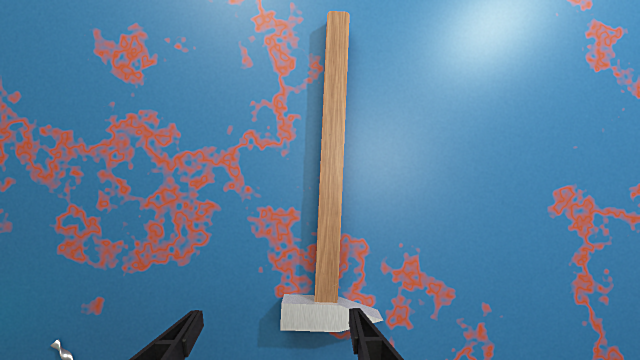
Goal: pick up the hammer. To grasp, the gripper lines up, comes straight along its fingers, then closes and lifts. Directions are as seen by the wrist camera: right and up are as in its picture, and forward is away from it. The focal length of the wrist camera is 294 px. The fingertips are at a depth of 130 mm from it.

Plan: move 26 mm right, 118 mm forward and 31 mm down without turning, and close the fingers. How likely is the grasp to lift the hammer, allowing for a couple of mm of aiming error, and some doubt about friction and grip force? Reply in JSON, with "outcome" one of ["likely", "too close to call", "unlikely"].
{"outcome": "too close to call"}
